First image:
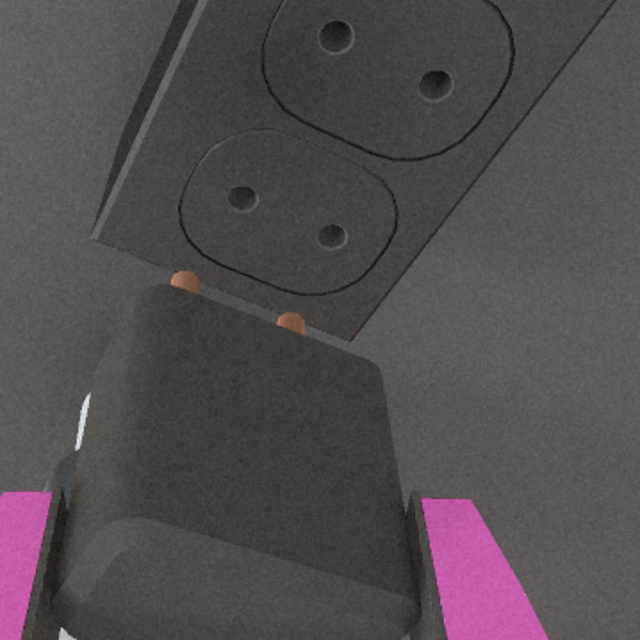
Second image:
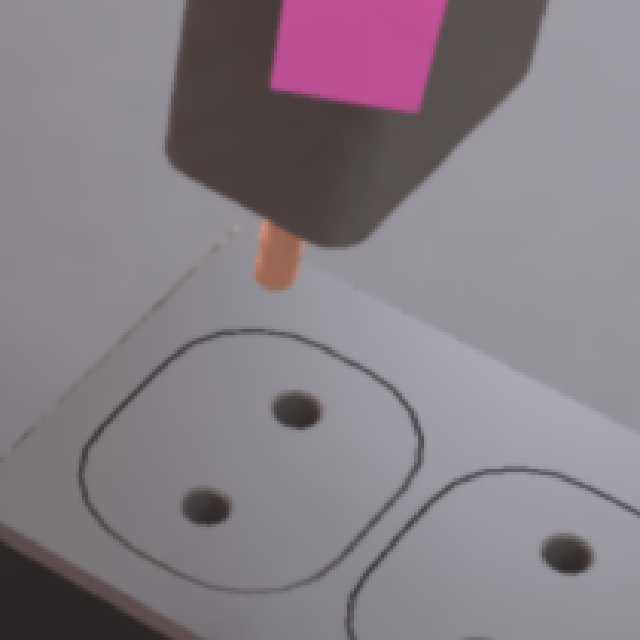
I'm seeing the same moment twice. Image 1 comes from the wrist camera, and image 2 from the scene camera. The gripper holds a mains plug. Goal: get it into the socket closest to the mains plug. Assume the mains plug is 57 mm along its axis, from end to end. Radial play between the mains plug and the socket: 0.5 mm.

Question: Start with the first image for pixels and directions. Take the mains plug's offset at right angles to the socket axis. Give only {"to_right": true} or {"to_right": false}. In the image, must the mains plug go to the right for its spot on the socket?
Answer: {"to_right": true}
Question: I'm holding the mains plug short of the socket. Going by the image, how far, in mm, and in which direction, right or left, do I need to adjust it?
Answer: 8 mm, right
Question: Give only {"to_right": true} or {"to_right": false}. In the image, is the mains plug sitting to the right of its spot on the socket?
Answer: {"to_right": false}
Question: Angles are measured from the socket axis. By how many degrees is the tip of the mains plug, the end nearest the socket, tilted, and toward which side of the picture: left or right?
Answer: 2° to the left
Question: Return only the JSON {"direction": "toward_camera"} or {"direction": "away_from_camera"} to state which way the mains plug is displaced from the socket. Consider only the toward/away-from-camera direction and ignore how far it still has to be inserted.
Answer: {"direction": "toward_camera"}
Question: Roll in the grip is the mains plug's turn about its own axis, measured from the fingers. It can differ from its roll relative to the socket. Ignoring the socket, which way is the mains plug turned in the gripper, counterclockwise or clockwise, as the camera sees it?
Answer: It's turned clockwise in the gripper.
